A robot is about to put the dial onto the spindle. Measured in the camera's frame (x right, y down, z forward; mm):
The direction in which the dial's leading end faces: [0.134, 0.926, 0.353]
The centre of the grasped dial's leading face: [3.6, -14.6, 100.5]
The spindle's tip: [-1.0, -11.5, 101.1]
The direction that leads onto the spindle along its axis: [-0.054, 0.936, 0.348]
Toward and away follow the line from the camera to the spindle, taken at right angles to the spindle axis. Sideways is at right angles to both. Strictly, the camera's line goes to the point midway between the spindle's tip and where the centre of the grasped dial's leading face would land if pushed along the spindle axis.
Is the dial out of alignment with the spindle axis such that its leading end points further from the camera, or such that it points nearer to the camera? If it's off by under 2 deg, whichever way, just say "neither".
neither

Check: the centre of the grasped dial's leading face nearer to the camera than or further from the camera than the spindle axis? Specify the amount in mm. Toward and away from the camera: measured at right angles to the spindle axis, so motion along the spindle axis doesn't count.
Further, 1 mm

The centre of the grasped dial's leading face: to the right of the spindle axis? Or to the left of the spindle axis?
Right

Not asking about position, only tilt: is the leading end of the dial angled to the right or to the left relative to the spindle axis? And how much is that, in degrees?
Right, 11 deg
